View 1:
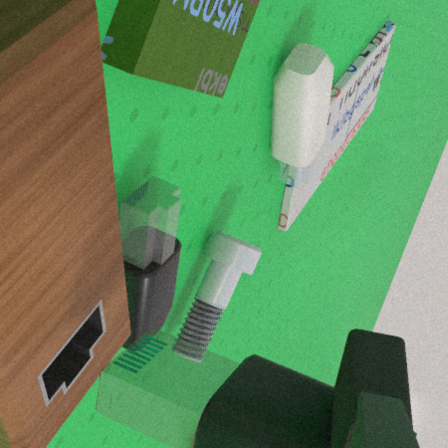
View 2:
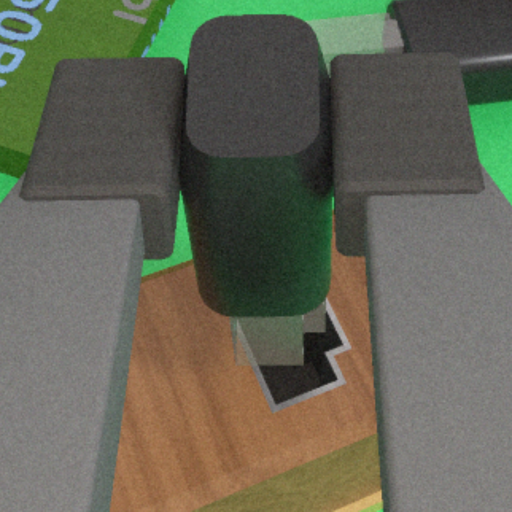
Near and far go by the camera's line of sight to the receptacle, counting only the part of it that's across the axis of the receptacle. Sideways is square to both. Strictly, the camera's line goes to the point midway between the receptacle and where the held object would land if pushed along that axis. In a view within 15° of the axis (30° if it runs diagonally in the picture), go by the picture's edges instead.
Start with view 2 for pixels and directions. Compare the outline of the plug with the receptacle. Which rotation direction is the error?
Clockwise

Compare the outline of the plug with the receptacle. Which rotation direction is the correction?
Counterclockwise

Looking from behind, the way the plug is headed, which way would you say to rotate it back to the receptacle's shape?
Counterclockwise.

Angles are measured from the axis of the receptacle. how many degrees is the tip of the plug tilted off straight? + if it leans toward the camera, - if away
-2°

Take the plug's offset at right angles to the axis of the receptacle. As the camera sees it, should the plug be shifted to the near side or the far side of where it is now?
the far side

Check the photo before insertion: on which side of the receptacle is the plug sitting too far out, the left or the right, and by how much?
The left, 1.8 mm

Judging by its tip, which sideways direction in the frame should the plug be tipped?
Left
